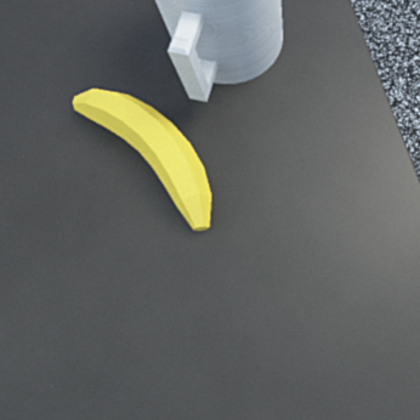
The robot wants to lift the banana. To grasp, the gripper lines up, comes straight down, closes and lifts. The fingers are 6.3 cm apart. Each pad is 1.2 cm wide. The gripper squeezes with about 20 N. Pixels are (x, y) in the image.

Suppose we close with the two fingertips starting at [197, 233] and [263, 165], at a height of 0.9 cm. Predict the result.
It slips out of the fingers as they lift.
